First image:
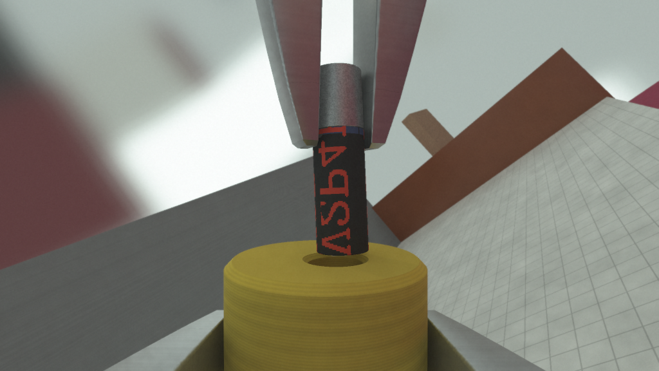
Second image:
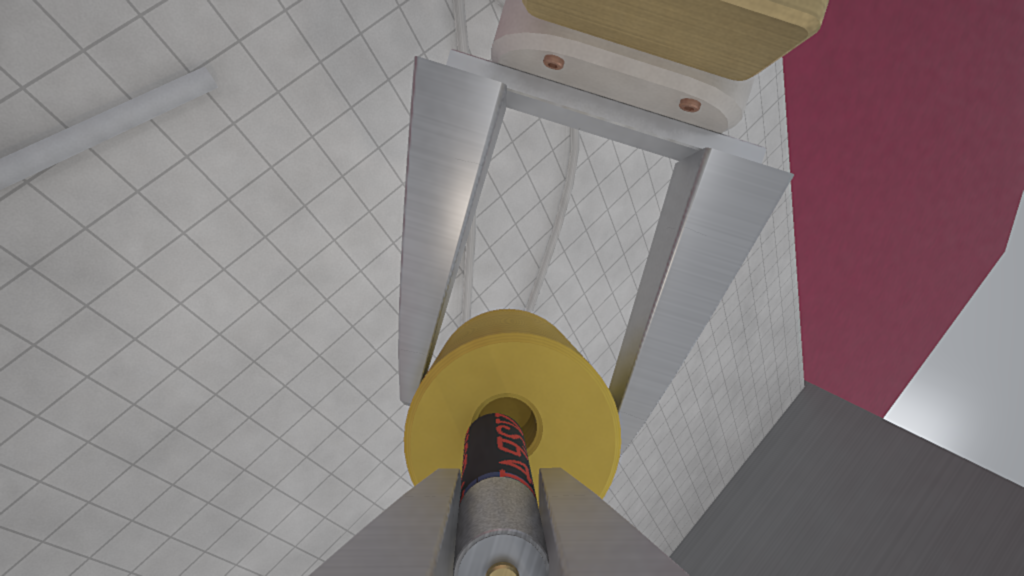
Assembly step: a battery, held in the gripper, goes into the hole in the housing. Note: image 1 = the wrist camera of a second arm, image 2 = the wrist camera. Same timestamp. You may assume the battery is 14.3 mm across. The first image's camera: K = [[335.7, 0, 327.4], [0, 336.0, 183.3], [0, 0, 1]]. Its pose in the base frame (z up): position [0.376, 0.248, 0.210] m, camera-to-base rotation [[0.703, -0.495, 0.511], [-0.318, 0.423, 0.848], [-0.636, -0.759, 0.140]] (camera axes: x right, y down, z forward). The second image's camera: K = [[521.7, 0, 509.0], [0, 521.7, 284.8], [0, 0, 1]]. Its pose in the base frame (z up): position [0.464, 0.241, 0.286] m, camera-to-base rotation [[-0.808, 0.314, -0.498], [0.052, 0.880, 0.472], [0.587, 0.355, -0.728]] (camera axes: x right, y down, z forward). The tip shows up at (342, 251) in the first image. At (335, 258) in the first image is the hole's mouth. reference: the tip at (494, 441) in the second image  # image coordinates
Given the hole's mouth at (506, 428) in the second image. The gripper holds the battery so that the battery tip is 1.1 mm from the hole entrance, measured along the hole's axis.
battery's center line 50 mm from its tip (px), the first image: (335, 71)
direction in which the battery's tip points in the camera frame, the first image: [0.04, 1.00, -0.03]
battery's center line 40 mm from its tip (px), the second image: (500, 537)
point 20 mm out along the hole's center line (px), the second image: (508, 460)
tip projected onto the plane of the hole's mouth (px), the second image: (494, 439)
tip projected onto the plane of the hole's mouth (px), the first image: (342, 255)
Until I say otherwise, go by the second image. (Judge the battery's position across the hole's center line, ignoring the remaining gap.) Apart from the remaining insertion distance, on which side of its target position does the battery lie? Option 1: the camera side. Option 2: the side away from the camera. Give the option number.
2
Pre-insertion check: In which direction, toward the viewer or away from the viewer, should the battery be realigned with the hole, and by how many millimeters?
Toward the viewer, 2.6 mm
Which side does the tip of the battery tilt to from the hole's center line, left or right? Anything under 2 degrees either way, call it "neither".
neither
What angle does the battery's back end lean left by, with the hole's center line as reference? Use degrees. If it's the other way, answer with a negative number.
-1
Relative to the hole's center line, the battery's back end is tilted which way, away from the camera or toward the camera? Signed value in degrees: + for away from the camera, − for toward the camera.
3
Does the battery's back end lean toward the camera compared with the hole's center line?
no
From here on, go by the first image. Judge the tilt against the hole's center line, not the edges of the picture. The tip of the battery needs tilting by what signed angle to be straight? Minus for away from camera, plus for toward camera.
-2°
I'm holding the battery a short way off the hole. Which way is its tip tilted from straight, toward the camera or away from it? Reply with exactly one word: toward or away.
toward
